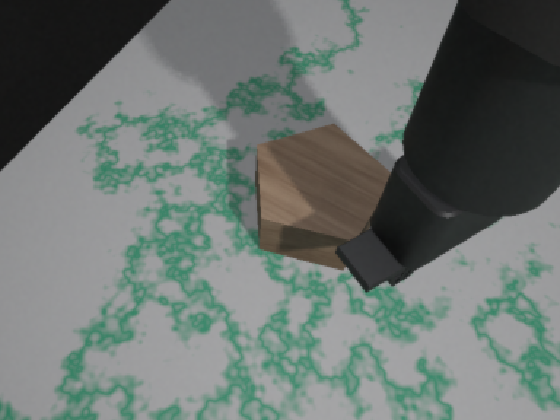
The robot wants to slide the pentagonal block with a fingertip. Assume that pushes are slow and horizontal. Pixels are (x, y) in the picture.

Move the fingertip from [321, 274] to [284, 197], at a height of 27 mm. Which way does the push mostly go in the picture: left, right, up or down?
up

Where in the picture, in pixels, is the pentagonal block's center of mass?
[316, 195]

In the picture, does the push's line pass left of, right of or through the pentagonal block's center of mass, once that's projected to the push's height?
Left of it

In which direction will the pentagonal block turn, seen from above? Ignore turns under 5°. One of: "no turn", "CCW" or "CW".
CW
